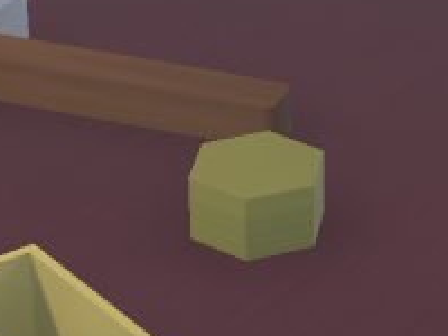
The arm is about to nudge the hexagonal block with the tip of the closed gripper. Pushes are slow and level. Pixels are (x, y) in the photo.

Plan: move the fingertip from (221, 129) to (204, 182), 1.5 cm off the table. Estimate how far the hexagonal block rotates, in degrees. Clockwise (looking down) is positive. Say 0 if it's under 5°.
-26
